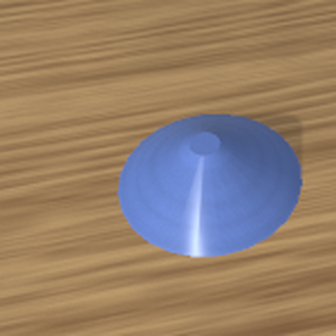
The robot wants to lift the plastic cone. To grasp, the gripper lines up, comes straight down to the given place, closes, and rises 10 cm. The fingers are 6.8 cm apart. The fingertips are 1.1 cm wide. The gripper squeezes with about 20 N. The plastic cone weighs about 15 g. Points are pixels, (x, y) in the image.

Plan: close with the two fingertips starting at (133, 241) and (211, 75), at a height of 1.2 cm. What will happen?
It slips out of the fingers as they lift.
